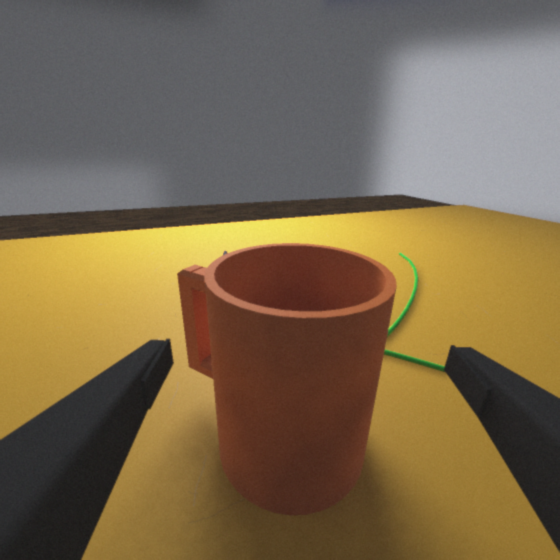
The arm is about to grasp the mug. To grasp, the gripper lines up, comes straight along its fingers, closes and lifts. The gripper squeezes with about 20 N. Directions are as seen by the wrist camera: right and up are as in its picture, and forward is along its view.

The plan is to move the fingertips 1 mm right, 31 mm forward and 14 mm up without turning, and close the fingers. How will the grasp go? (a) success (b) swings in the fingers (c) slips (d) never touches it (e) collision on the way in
a
